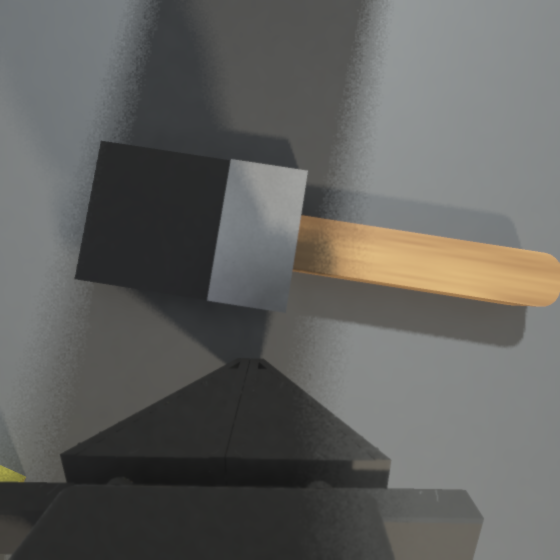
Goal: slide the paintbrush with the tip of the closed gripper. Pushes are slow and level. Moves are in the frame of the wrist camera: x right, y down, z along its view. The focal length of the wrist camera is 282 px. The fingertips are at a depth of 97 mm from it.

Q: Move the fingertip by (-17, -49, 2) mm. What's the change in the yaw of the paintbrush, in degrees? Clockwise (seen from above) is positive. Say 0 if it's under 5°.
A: 19

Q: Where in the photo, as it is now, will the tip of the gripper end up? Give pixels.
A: (202, 235)

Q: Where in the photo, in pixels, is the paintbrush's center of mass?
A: (278, 241)

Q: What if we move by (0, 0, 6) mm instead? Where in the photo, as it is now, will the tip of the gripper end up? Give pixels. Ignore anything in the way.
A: (252, 370)
